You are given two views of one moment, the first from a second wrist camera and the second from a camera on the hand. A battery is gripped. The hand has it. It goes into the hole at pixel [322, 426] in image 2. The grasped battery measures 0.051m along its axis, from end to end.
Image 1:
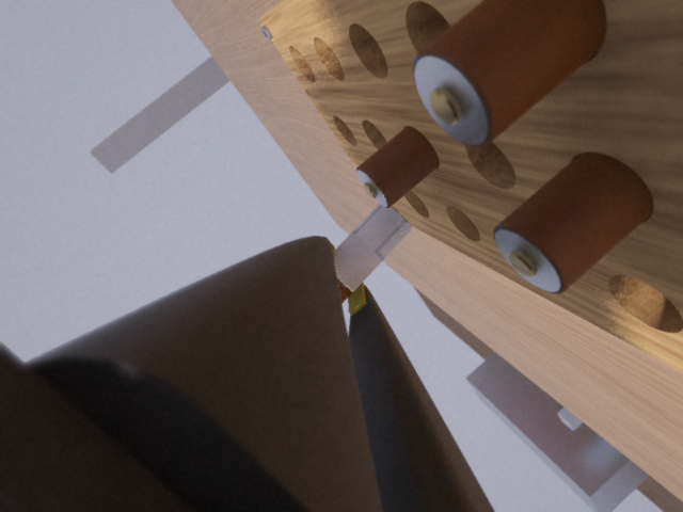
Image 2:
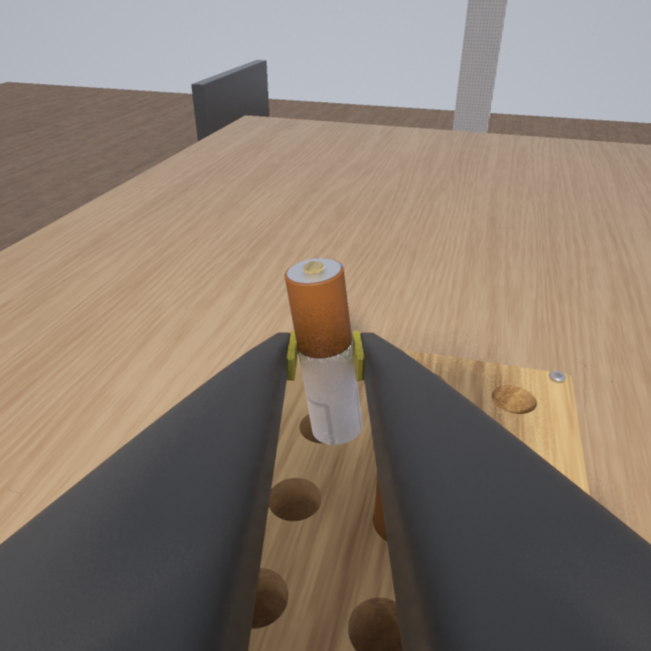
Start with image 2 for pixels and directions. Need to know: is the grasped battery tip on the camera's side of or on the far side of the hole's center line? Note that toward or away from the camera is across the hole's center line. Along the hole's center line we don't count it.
Camera's side
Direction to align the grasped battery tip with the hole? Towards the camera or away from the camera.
Away
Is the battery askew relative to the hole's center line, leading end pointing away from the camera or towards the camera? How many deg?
1° towards
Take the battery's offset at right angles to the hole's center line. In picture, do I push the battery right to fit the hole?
No
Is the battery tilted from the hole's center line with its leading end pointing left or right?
Right
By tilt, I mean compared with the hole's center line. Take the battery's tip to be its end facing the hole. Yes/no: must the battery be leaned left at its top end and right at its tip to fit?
no
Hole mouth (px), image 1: (415, 202)
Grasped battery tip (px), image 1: (396, 215)
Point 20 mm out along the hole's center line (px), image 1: (374, 237)
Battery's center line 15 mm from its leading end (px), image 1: (366, 247)
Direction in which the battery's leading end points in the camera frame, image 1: [0.69, -0.73, 0.01]
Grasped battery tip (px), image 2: (337, 427)
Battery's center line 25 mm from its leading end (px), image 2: (326, 356)
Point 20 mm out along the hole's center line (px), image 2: (322, 376)
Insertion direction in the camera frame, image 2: [0.00, 0.84, 0.55]
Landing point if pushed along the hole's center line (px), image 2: (336, 456)
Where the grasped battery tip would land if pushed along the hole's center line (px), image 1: (422, 193)
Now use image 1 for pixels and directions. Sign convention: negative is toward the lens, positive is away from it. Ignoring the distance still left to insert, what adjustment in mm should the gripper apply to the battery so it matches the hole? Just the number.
13.3
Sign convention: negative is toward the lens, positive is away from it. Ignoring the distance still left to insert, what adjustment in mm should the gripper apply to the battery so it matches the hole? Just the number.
13.3
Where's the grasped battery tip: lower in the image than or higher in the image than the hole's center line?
Higher
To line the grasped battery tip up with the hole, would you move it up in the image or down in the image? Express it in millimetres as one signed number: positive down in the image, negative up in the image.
0.8
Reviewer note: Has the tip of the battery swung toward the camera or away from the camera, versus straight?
The tip has swung 3° toward the camera.
